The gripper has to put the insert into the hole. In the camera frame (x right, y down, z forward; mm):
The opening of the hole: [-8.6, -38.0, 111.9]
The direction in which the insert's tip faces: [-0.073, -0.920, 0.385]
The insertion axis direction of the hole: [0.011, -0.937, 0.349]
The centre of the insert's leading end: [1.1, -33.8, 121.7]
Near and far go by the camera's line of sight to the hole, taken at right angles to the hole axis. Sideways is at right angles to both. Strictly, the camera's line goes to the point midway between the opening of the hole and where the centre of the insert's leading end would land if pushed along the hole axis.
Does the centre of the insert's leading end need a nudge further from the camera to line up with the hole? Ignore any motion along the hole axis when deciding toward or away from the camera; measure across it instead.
no
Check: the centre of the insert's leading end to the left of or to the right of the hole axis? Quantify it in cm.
right, 1.02 cm
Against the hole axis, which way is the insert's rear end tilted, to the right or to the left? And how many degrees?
right, 5°
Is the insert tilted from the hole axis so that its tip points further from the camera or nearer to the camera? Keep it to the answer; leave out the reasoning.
further
